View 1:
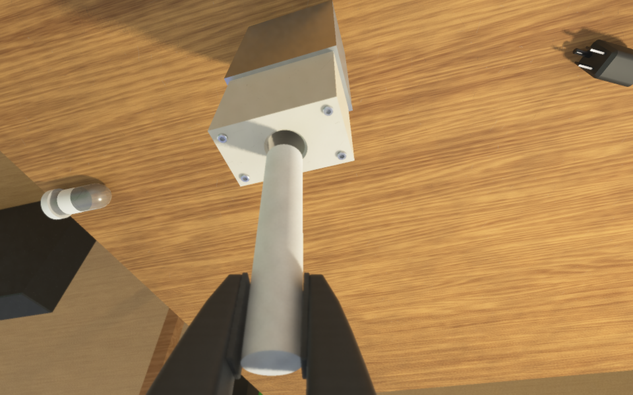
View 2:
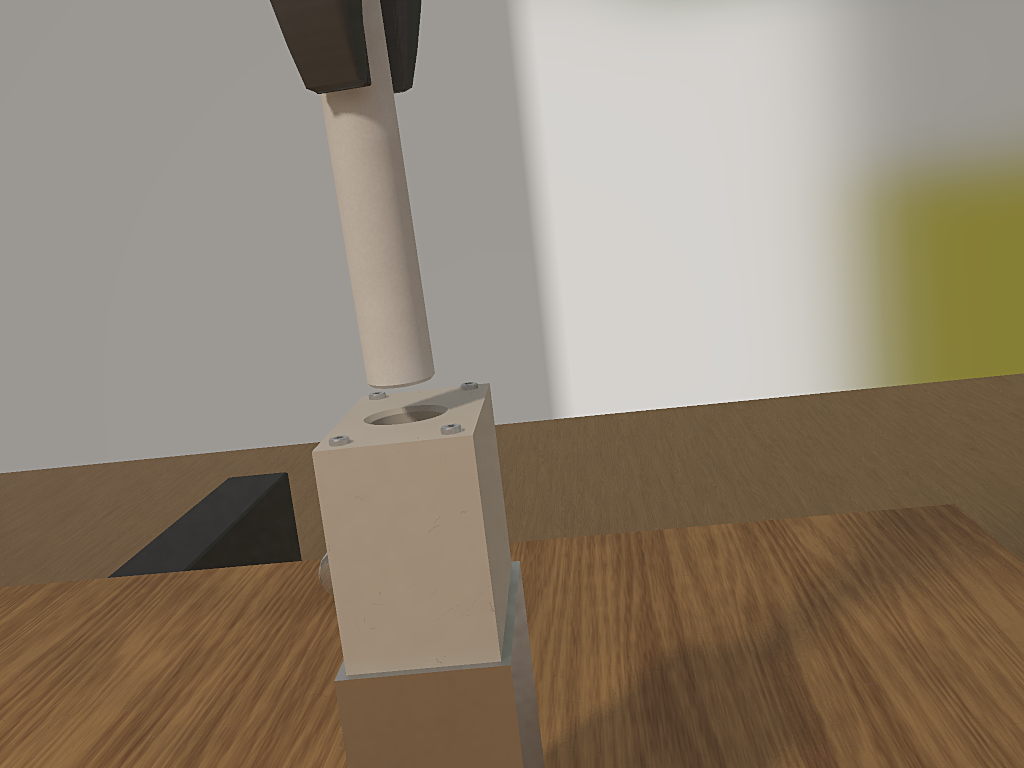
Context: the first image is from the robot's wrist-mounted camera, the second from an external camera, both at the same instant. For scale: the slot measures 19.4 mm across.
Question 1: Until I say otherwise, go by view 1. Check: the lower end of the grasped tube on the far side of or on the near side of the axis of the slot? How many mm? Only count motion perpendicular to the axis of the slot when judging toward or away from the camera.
0 mm

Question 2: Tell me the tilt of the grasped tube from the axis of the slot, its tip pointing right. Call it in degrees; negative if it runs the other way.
-2.2
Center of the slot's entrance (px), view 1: (285, 147)
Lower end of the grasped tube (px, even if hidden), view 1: (284, 158)
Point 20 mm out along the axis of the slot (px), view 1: (282, 172)
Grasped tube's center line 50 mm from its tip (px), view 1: (279, 235)
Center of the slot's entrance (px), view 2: (405, 414)
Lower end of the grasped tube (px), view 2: (401, 381)
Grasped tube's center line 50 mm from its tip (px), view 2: (371, 187)
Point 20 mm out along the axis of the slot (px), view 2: (395, 339)
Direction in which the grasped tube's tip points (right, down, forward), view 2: [0.13, 0.97, 0.22]
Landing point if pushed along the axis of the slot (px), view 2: (406, 414)
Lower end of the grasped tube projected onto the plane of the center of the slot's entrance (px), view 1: (285, 147)
